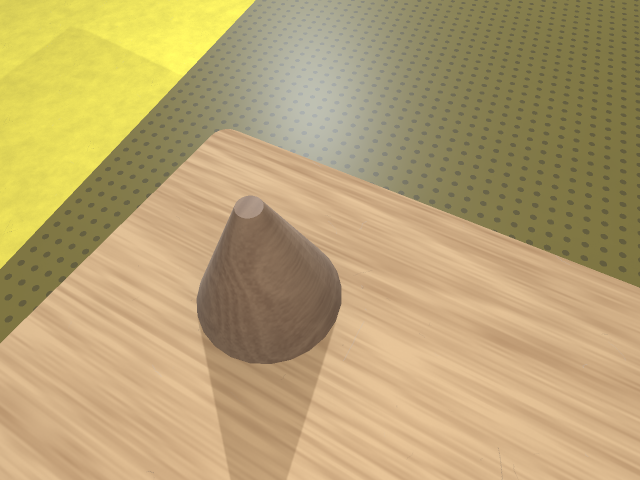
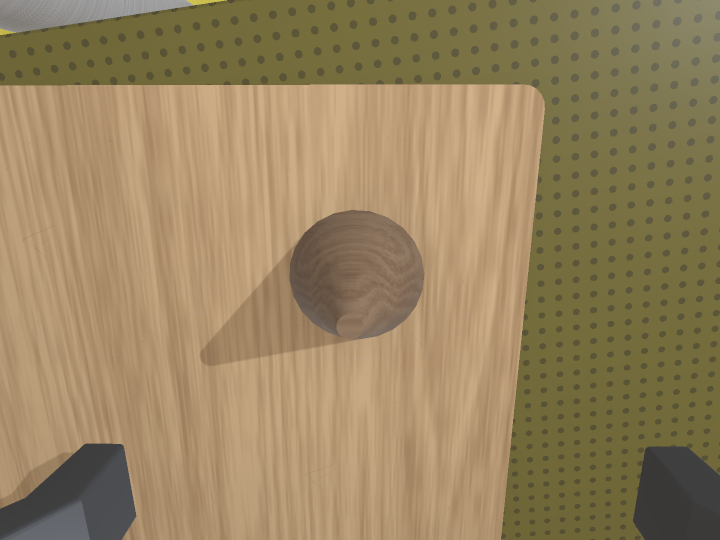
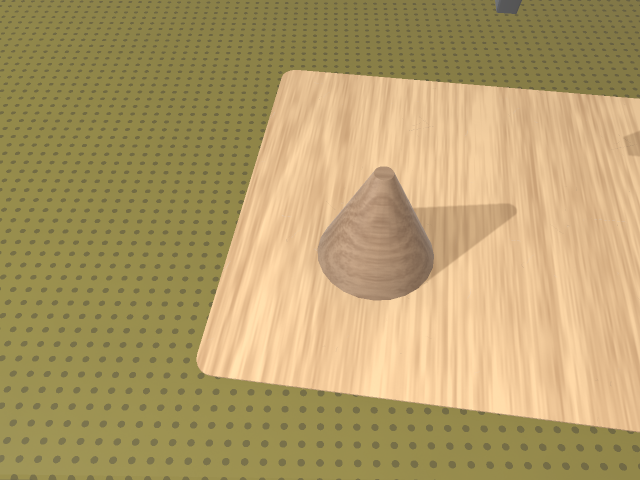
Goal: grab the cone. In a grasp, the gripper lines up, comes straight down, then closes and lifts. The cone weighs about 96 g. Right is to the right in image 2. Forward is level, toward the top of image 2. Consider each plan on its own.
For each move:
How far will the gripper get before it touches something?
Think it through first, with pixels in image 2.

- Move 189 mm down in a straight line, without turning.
Path of the gripper's tip: (379, 484) to (377, 253)
Height above the table: 202 mm to 13 mm
After 180 mm, the body of the gripper hits the cone at (349, 311).
Answer: About 180 mm

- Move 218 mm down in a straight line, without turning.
Path of the gripper's tip: (379, 484) to (377, 241)
Height above the table: 202 mm to -16 mm
After 179 mm, the body of the gripper hits the cone at (349, 311).
Answer: About 179 mm

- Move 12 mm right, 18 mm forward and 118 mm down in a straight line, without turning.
Path of the gripper's tip: (379, 484) to (407, 254)
Height above the table: 202 mm to 84 mm
Nothing is in the way.
Answer: All the way

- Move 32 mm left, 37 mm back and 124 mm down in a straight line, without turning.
Path of the gripper's tip: (379, 484) to (310, 363)
Height above the table: 202 mm to 78 mm
Nothing is in the way.
Answer: All the way

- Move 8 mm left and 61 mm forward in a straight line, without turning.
Path of the gripper's tip: (379, 484) to (339, 185)
Height above the table: 202 mm to 202 mm
Nothing is in the way.
Answer: All the way
